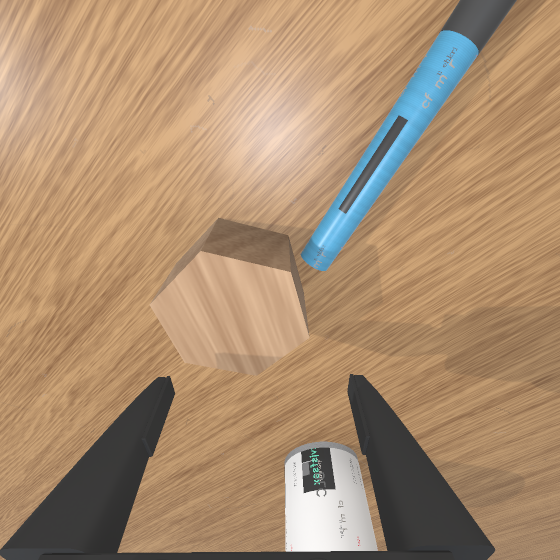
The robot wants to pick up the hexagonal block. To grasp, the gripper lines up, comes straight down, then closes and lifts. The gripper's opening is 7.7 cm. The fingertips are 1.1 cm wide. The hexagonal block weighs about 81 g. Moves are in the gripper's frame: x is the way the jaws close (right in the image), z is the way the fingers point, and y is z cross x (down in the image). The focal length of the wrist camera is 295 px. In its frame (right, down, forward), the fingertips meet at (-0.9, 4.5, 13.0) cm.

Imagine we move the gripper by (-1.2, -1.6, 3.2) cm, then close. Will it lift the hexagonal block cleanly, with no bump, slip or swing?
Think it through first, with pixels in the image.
Open fingertips: (161, 311) and (314, 309)
Their height above the table: 2.4 cm
Way in: clear.
The fingers overlap it by 1.5 cm from their tips.
Width at the pads: 6.7 cm
Once gripped, the pads press on it about 15° from head-on.
Weight: about 81 g
Center of mass: (237, 297), 0.4 cm horizontally from the middle of where it's gripped
The pads can hold that.
Answer: Yes

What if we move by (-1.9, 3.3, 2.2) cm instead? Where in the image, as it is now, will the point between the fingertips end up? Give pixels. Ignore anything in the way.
(231, 392)
